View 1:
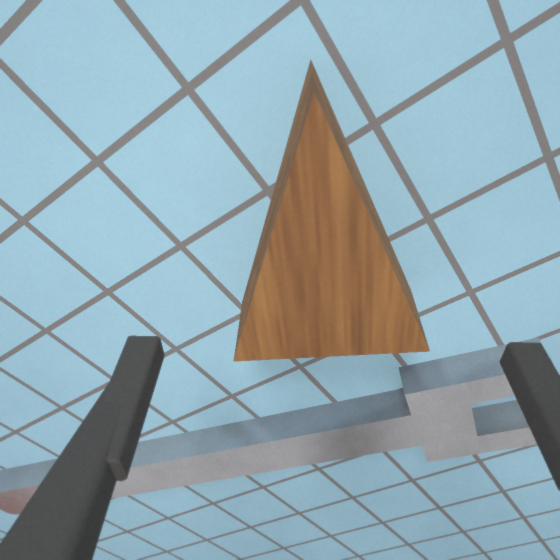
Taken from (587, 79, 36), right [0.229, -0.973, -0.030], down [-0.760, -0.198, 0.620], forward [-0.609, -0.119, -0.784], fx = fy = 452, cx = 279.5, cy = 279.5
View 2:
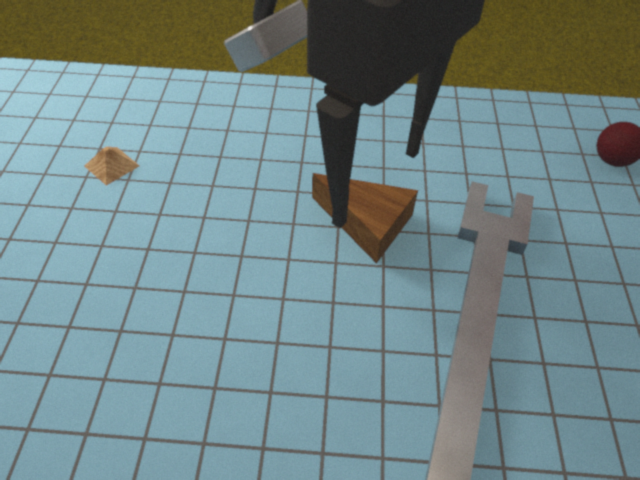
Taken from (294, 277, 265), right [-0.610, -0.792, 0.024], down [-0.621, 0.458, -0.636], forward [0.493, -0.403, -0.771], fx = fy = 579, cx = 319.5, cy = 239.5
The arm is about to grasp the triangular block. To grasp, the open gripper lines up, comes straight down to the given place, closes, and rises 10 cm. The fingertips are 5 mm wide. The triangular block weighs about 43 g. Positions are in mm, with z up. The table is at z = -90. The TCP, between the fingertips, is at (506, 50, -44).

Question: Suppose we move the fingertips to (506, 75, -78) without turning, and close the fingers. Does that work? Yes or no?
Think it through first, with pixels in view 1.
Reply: Open fingertips: (108, 250) and (387, 253)
Their height above the table: 12 mm
Way in: a finger hits the triangular block at (399, 282).
Answer: No
